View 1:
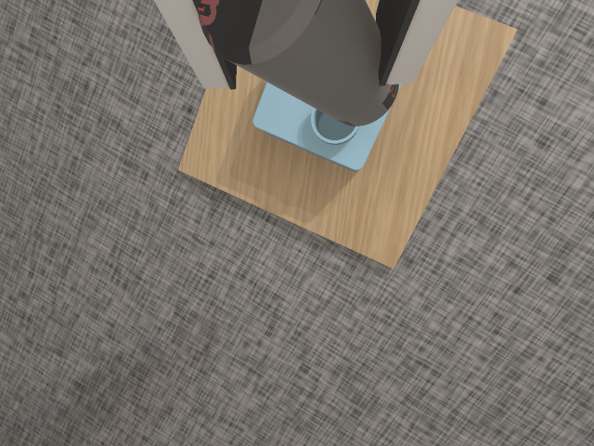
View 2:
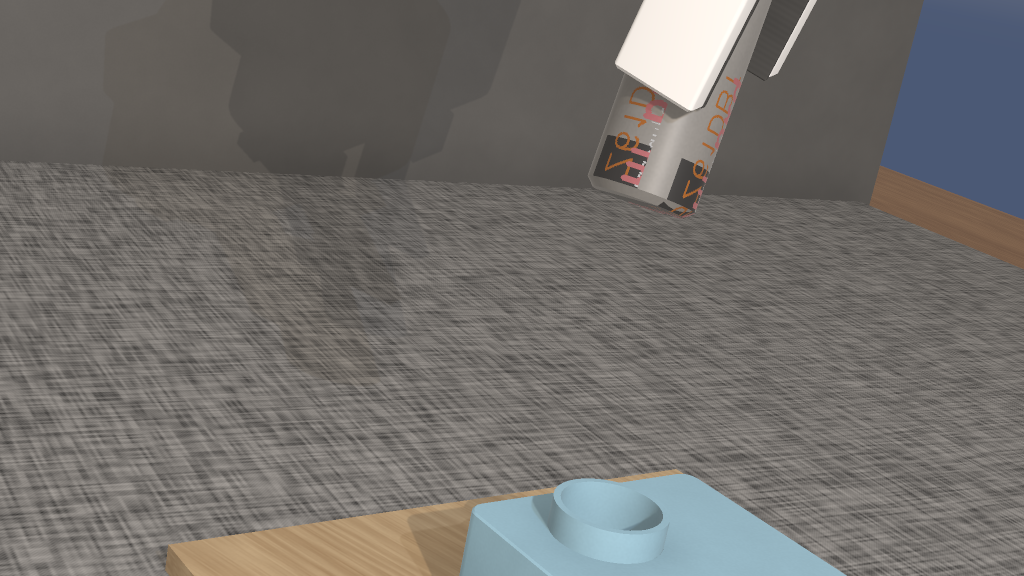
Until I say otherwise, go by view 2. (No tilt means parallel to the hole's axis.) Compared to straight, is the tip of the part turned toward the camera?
Yes
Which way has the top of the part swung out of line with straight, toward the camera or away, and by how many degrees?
Away from the camera, 16°
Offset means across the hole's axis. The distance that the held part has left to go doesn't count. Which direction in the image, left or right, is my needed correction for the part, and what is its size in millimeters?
Right, 9.9 mm
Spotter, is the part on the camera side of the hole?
Yes
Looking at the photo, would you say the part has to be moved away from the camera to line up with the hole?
Yes
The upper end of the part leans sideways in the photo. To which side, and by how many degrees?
Right, 7°
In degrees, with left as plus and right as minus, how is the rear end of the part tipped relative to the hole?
-7°
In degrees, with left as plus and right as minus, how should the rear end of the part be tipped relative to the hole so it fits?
+7°
